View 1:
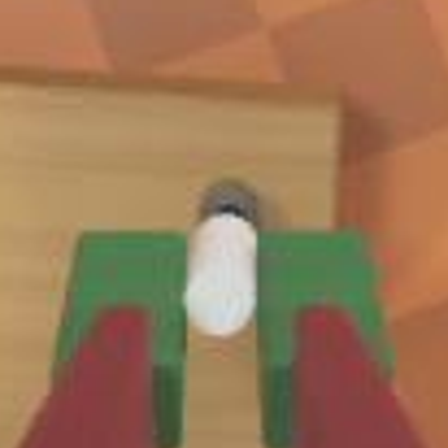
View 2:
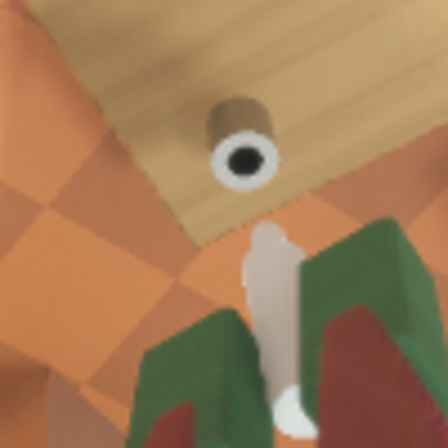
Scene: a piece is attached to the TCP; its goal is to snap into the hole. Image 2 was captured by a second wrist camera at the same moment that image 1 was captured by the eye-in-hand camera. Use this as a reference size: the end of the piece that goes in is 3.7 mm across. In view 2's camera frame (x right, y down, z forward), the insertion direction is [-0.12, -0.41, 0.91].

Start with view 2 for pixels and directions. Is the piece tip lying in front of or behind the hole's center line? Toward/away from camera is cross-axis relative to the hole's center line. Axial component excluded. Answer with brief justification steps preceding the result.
View 2: tip at (265, 229), hole at (245, 161)
View 1: tip at (227, 233), hole at (229, 222)
Let g be the gap along the axis, d the offset away from view 2's camera, and s the offset to the right in view 2
s ≈ 0.8 mm
In view 2 it looks 7.5 mm out along the axis: 0.55 g + 0.83 d = 7.5
In view 1 it looks 1.1 mm out along the axis: 0.21 g - 0.89 d - 0.4 s = 1.1
Solving: g = 11.8 mm, d = 1.2 mm
Answer: behind
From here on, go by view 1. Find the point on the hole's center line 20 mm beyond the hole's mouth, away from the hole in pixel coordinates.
(230, 263)
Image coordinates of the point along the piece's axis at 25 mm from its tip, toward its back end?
(220, 290)
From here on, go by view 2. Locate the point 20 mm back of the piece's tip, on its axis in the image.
(293, 349)
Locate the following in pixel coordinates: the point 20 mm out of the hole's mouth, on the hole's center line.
(264, 268)
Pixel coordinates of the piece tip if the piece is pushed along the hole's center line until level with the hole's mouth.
(254, 168)
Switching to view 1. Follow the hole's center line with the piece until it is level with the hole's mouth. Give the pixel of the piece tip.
(227, 210)
